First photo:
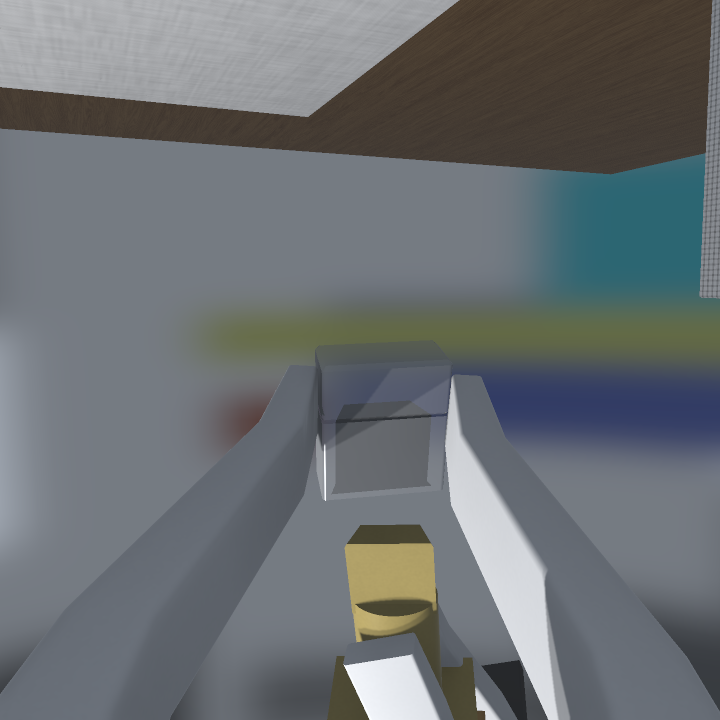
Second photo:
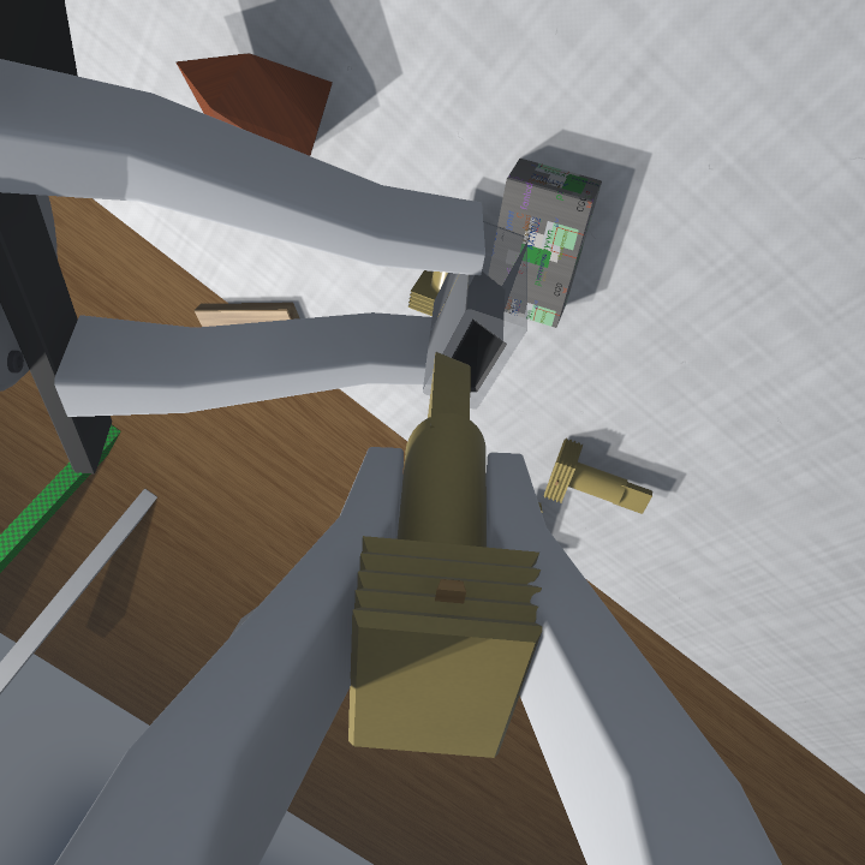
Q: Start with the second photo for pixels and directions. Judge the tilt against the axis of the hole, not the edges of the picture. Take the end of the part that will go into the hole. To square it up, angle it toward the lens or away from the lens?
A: Toward the lens

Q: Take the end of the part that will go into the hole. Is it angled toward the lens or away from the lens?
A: Away from the lens

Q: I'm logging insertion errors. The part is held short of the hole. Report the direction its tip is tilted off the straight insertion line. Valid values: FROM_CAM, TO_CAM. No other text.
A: FROM_CAM

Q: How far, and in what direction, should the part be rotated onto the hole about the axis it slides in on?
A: 15 degrees clockwise

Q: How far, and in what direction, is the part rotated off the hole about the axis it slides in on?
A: 15 degrees counterclockwise

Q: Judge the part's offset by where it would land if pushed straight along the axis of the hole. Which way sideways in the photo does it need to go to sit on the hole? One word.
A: right

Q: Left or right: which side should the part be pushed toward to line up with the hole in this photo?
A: right

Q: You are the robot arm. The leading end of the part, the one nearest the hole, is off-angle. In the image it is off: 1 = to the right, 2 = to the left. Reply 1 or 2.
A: 2

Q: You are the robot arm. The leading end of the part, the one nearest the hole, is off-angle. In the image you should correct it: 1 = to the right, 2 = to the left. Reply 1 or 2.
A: 1

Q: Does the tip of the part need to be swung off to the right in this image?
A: Yes.

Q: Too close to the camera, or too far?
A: Too close.

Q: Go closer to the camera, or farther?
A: Farther.
